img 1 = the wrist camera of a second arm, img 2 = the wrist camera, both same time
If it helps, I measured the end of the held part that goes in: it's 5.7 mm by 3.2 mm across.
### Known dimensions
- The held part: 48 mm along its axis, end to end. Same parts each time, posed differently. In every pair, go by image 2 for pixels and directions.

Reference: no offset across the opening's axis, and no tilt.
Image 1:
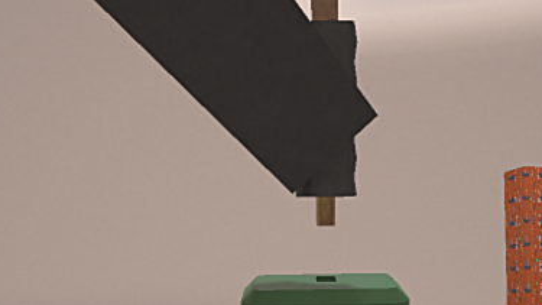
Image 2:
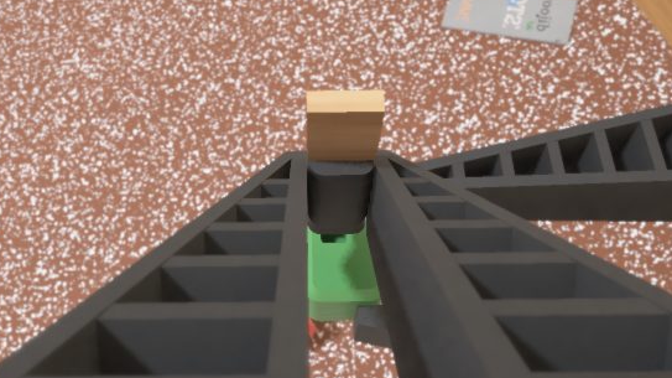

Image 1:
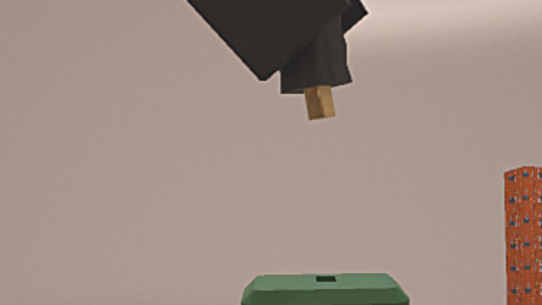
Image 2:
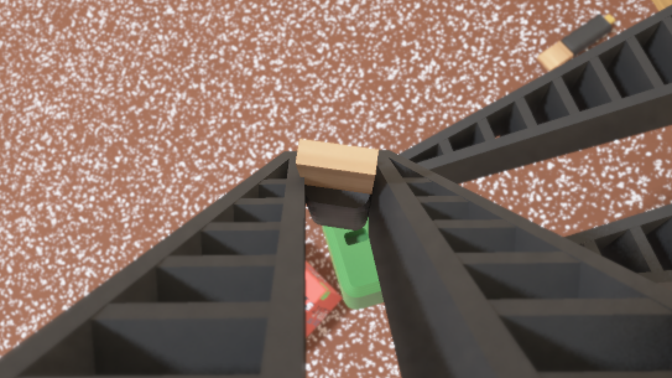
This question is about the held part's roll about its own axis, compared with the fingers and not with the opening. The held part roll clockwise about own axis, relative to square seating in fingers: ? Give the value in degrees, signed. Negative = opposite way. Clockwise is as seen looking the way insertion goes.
10

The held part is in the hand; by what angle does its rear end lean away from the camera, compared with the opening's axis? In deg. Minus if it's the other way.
-9

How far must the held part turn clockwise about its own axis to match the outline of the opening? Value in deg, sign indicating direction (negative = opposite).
-25

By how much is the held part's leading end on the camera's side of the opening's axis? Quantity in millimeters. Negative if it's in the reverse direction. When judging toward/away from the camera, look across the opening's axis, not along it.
1.1
